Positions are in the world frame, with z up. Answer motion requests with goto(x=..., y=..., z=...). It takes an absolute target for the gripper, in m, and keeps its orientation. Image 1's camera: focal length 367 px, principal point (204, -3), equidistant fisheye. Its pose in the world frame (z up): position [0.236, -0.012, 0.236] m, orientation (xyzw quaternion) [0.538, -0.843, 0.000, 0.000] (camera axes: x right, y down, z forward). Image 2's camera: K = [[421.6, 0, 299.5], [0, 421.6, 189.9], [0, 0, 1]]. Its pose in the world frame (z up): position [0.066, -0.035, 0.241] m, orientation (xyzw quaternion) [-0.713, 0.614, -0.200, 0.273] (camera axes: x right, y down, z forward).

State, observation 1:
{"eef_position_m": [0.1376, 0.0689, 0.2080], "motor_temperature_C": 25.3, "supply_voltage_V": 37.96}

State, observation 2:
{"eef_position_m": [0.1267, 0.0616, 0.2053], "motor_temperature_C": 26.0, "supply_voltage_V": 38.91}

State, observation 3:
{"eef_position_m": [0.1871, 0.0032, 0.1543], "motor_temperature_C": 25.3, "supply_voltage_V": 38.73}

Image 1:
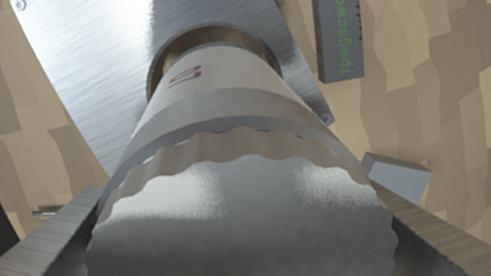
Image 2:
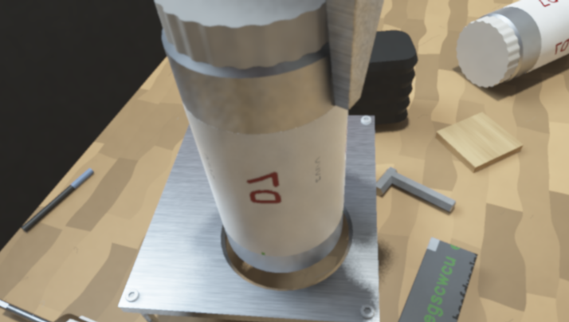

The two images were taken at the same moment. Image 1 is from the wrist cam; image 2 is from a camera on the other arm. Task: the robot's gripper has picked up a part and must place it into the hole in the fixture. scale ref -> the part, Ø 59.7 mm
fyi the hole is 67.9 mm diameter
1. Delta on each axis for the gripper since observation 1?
[0.0495, -0.0657, -0.0537]

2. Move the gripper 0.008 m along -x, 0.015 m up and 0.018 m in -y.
goto(x=0.1791, y=-0.0148, z=0.1693)

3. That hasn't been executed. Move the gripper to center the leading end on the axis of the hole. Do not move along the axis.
goto(x=0.1902, y=0.0037, z=0.1543)
